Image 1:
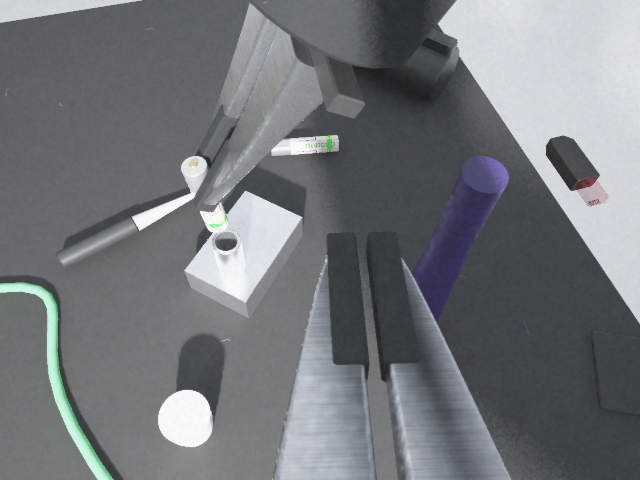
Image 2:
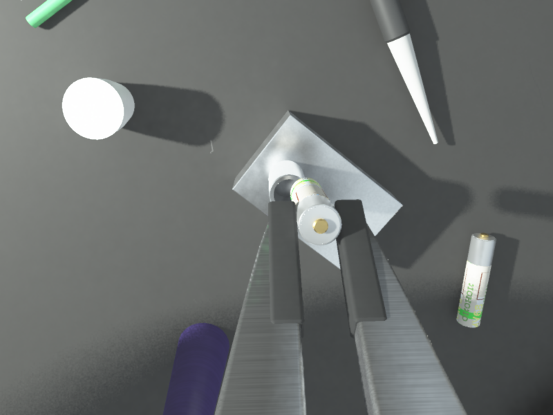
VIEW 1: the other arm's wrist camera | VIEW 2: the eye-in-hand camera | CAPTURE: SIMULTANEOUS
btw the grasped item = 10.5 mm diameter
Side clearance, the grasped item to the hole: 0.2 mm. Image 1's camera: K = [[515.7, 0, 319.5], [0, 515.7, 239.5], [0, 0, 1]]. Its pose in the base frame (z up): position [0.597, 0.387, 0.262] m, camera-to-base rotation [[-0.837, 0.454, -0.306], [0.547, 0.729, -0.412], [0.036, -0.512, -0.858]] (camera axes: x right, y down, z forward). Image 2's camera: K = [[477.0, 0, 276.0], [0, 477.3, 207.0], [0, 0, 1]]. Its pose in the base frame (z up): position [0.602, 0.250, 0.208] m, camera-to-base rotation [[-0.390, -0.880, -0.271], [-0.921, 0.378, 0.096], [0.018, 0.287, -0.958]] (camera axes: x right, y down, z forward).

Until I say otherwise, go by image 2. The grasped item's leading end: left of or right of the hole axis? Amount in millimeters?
Right, 5.8 mm
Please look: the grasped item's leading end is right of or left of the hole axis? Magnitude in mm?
Right, 5.8 mm
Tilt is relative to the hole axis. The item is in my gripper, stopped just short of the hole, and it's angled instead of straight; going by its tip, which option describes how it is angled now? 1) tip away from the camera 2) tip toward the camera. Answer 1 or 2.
1
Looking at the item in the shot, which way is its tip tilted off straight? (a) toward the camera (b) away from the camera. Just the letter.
b
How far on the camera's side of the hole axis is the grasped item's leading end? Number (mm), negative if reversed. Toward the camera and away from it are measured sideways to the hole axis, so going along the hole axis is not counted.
+1.3
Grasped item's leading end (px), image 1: (217, 223)
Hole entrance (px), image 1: (226, 241)
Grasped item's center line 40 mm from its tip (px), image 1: (196, 171)
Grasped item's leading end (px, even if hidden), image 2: (306, 193)
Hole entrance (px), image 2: (289, 194)
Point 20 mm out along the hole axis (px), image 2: (291, 211)
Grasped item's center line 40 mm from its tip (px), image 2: (318, 221)
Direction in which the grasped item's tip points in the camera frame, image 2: [-0.02, -0.21, 0.98]
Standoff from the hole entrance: 8.2 mm
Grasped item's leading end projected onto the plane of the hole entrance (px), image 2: (304, 187)
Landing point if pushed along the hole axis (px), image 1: (220, 232)
